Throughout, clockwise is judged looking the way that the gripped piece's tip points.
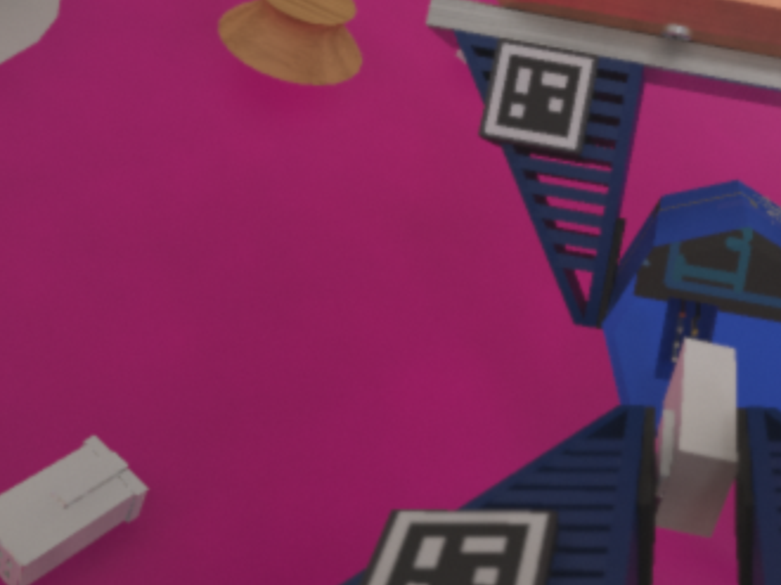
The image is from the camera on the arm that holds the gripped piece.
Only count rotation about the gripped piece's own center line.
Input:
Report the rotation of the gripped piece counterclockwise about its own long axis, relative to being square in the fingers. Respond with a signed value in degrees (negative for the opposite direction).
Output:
-15
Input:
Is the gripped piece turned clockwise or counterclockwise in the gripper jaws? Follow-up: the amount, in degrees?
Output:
15° clockwise
